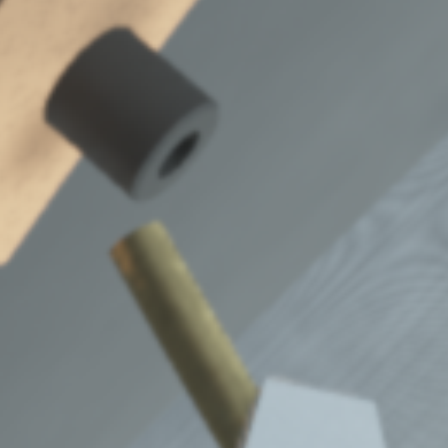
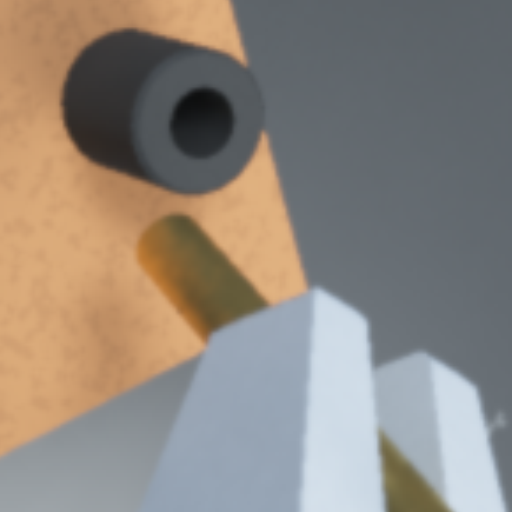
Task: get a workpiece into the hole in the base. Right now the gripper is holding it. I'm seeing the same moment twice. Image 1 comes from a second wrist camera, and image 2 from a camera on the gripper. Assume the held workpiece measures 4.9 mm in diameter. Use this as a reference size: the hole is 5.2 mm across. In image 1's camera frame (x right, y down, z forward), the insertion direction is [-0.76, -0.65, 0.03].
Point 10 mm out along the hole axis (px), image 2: (280, 147)
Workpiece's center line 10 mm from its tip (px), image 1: (197, 347)
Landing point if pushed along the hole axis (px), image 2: (145, 235)
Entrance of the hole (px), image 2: (202, 123)
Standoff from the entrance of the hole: 3 mm
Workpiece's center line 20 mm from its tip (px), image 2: (309, 408)
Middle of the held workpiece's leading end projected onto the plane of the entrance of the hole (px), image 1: (106, 213)

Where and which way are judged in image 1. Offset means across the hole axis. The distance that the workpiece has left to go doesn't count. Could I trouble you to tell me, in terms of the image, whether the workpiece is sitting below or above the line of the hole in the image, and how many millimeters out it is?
Below, 7 mm
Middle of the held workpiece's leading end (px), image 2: (169, 244)

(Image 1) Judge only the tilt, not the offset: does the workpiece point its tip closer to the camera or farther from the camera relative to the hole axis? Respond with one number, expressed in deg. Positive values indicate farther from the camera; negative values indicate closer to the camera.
4

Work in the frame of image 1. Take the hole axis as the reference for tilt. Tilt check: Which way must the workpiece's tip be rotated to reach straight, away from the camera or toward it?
The tip must be rotated 4° toward the camera.
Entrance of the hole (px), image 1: (179, 154)

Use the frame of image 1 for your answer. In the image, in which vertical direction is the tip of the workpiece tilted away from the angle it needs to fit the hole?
Up
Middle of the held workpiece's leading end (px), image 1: (136, 239)

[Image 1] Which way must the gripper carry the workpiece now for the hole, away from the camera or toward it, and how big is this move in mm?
Away from the camera, 5 mm.
